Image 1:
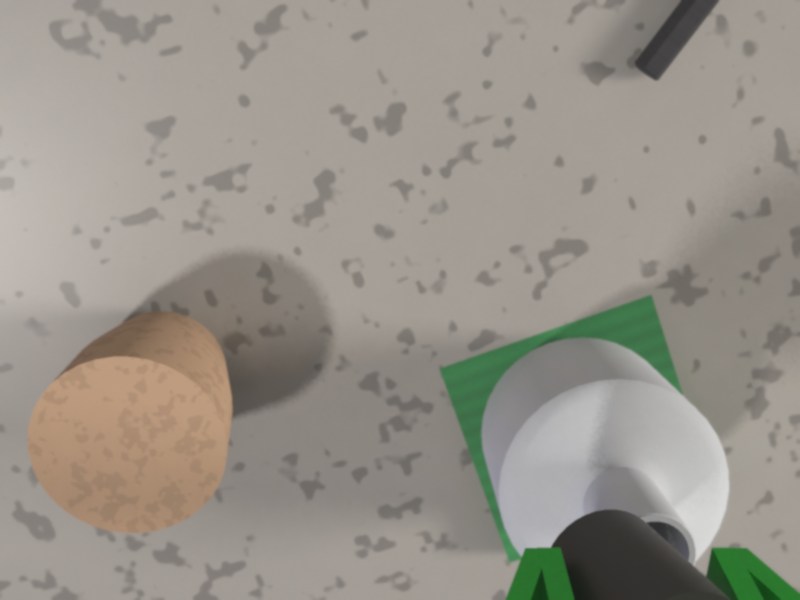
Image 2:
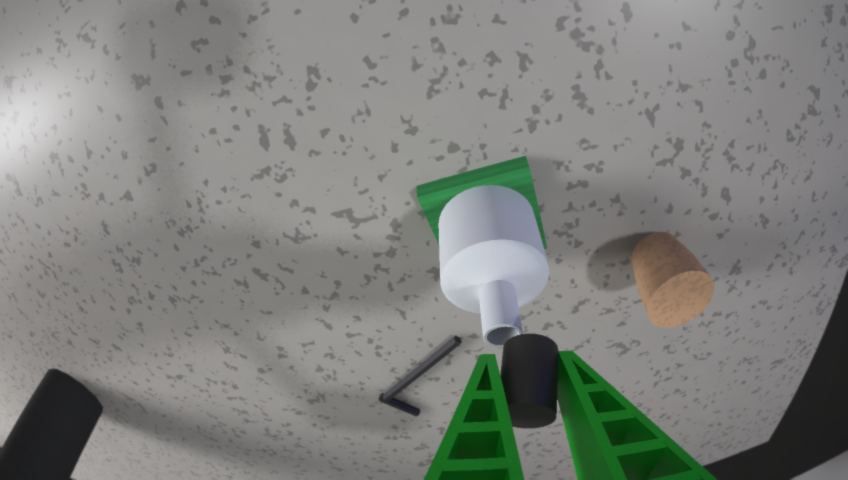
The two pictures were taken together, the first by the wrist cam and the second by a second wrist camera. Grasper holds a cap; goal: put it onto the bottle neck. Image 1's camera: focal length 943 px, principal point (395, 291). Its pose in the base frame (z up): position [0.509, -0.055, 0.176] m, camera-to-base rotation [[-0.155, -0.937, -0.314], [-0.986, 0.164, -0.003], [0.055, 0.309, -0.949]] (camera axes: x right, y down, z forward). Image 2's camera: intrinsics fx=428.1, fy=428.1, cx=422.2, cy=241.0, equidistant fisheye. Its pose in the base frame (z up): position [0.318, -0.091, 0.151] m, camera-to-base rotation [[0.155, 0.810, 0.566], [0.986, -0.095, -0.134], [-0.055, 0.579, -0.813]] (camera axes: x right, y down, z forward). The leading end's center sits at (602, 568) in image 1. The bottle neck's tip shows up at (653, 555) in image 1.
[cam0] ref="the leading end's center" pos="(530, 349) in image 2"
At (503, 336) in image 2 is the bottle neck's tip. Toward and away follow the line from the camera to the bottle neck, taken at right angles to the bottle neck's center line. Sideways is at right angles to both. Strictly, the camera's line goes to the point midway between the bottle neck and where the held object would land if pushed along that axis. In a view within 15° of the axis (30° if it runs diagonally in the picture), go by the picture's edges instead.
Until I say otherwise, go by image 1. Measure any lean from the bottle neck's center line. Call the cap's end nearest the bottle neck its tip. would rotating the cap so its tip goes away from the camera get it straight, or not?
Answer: yes
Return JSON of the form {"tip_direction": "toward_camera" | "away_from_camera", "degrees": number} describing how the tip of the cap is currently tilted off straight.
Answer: {"tip_direction": "toward_camera", "degrees": 5.4}
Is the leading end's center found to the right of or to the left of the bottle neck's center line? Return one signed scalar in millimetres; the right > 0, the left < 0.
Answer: -7.3
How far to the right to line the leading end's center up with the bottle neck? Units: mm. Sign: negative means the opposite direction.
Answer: 7.3
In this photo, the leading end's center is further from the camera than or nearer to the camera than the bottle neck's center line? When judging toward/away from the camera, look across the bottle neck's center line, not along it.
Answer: Nearer
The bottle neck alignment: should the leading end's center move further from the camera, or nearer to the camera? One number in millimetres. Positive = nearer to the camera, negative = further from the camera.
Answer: -4.6
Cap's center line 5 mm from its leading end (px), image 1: (617, 584)
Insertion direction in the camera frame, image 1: [-0.01, -0.18, 0.98]
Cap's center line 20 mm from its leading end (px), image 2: (526, 404)
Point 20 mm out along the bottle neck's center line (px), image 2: (509, 390)
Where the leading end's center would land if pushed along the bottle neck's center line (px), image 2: (528, 336)
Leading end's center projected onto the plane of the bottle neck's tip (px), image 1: (594, 552)
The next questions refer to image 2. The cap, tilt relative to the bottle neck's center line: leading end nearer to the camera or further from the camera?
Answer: Further
